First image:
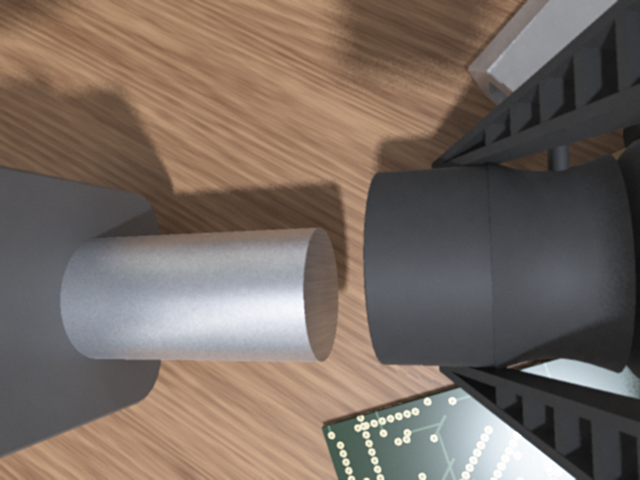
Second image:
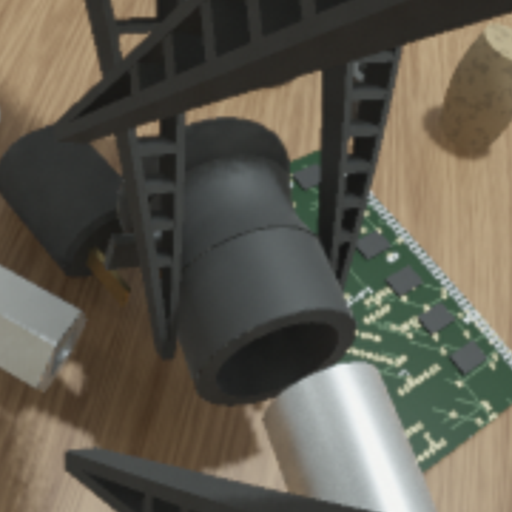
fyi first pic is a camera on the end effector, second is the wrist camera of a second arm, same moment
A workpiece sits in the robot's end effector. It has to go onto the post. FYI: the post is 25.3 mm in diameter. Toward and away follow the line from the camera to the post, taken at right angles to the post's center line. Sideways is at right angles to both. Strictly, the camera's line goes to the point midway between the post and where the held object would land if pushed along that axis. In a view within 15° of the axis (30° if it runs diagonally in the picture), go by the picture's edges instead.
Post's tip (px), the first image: (322, 294)
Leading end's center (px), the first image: (382, 267)
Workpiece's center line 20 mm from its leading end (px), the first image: (492, 265)
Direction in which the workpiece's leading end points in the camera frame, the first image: [-0.96, 0.04, 0.27]
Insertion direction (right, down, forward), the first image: [-0.96, 0.04, 0.27]
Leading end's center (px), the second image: (278, 361)
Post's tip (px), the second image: (321, 398)
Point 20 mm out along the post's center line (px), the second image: (286, 315)
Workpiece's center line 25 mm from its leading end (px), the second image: (237, 263)
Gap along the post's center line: 11.1 mm
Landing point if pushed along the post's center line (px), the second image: (296, 408)
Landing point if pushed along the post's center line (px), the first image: (325, 269)
